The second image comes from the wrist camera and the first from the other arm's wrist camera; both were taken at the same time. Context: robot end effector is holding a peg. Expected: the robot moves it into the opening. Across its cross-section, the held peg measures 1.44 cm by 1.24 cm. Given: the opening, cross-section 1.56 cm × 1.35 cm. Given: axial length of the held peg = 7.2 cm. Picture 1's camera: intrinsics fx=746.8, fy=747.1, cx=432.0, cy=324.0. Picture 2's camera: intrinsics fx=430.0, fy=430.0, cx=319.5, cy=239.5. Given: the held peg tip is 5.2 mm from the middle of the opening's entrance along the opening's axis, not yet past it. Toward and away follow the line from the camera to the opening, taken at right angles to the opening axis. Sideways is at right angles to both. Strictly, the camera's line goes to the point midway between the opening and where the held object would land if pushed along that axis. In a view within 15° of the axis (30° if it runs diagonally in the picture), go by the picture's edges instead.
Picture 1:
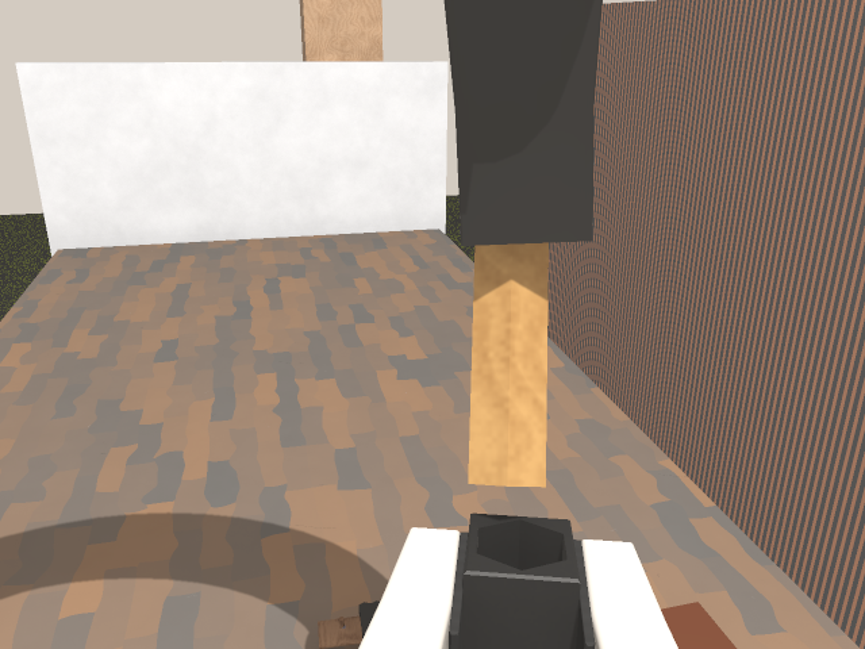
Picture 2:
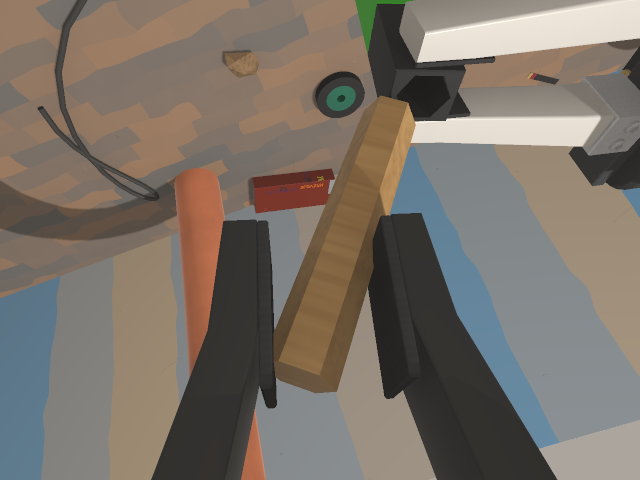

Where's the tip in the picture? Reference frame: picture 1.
[506, 484]
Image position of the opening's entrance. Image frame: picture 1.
[521, 543]
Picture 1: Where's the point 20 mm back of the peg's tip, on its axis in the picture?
[508, 364]
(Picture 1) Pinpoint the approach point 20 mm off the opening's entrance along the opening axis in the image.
[527, 420]
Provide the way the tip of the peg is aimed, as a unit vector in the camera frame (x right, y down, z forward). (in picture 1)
[-0.04, 0.99, -0.17]
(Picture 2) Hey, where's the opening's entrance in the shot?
[422, 97]
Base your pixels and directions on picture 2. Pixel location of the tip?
[389, 118]
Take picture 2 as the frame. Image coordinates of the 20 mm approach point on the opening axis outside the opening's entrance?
[439, 151]
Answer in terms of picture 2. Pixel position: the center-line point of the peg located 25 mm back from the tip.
[365, 186]
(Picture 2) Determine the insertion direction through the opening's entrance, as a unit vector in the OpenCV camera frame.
[-0.08, -0.83, 0.55]
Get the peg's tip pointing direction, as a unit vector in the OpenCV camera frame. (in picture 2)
[0.31, -0.79, 0.53]
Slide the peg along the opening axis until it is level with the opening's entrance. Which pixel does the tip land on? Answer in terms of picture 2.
[386, 105]
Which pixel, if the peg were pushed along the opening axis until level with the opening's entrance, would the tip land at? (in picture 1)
[505, 513]
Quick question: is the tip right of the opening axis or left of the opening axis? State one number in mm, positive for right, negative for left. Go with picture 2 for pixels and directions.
-9.6
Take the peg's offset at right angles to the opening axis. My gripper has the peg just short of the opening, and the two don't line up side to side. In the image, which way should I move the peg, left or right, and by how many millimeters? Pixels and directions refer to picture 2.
Right, 9.6 mm
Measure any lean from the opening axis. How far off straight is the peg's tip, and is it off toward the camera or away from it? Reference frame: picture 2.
9°, away from the camera
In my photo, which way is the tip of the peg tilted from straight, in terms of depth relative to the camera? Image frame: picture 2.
Away from the camera
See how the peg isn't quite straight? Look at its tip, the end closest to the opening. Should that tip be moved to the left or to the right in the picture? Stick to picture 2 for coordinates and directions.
Left
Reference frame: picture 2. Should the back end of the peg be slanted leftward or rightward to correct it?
It should be slanted rightward.
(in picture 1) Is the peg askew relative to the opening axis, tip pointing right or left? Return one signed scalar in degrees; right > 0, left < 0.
2
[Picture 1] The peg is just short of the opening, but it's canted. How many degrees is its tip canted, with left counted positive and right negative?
-2°
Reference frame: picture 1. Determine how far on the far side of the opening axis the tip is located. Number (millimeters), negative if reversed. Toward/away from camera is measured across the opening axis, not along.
9.4
